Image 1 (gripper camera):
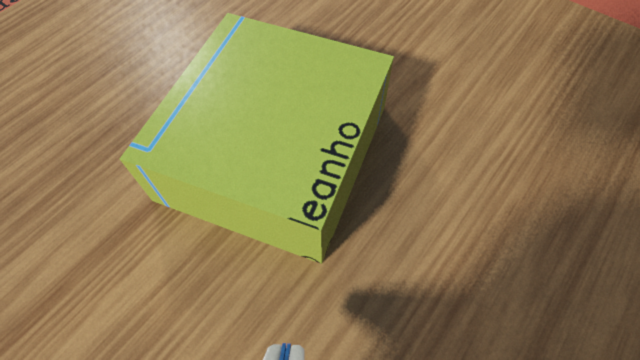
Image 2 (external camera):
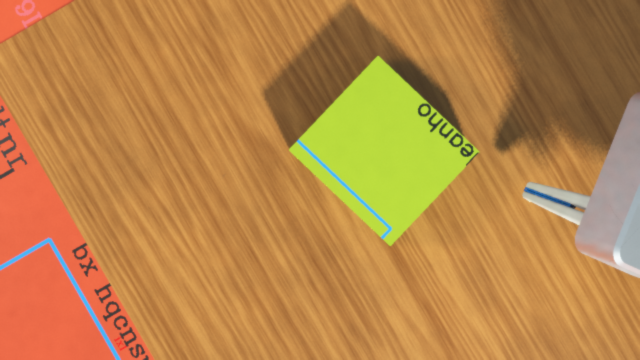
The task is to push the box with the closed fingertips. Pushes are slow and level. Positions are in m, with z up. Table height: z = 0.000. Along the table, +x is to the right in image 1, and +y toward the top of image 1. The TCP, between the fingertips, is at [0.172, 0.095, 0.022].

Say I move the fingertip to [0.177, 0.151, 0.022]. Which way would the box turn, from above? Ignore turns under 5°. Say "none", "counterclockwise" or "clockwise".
counterclockwise
